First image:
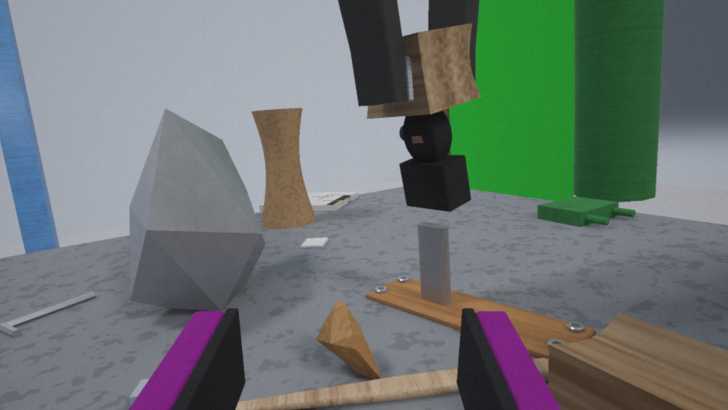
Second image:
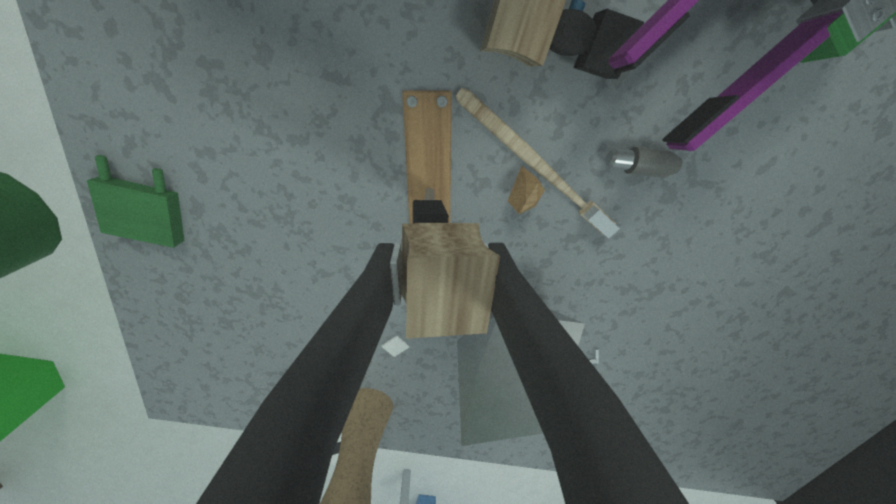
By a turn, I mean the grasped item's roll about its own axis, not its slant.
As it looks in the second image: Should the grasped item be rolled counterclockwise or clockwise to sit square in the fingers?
Counterclockwise
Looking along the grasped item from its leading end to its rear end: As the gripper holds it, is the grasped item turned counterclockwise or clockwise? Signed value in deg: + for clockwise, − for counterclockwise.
-4
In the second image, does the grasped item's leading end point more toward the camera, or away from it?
Away
